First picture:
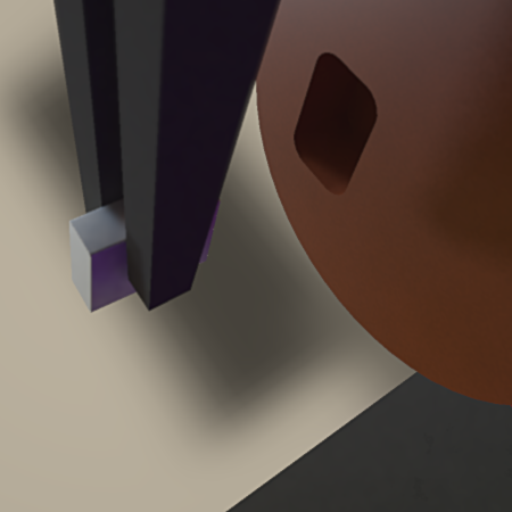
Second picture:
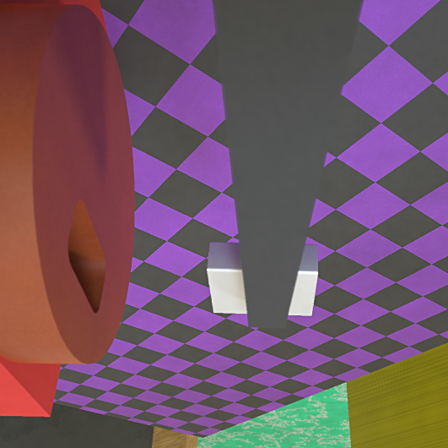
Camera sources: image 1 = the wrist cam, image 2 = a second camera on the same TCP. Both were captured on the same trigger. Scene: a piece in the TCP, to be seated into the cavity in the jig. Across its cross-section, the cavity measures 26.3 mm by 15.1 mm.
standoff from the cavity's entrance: 25.5 mm
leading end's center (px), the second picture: (211, 278)
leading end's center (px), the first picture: (201, 216)
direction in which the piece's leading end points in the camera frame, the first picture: [0.89, -0.38, 0.26]
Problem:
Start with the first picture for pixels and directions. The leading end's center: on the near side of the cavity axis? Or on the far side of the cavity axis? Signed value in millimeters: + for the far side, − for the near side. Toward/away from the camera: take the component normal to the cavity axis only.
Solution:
6.6
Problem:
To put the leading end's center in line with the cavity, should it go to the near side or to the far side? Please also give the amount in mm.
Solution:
near side, 6.6 mm
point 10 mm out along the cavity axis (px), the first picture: (283, 150)
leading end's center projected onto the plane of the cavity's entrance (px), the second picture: (97, 276)
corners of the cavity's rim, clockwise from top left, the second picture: (79, 190), (107, 263), (97, 320), (64, 253)
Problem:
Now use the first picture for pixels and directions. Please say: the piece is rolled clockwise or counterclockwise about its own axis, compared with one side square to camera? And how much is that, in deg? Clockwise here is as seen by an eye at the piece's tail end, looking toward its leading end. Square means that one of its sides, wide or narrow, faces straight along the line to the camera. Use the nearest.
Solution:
counterclockwise, 28°
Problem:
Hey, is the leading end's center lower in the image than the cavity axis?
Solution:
yes
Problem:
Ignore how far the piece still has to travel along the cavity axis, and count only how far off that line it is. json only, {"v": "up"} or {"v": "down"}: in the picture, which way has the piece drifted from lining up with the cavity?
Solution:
{"v": "down"}
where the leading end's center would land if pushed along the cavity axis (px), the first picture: (322, 158)
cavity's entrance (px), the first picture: (331, 127)
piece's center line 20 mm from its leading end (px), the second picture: (301, 281)
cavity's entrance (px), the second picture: (88, 259)
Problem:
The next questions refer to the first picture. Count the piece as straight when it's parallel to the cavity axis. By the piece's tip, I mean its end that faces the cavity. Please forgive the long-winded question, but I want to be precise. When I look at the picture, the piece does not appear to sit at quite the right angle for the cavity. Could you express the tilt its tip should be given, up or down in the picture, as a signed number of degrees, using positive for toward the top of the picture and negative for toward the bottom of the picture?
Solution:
+2°
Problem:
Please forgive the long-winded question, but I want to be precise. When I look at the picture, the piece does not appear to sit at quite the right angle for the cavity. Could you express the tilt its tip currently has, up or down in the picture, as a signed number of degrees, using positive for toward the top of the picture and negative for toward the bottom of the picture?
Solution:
-2°
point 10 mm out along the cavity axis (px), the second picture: (136, 260)
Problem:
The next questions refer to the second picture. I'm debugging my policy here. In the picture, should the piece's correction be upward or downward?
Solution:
Upward
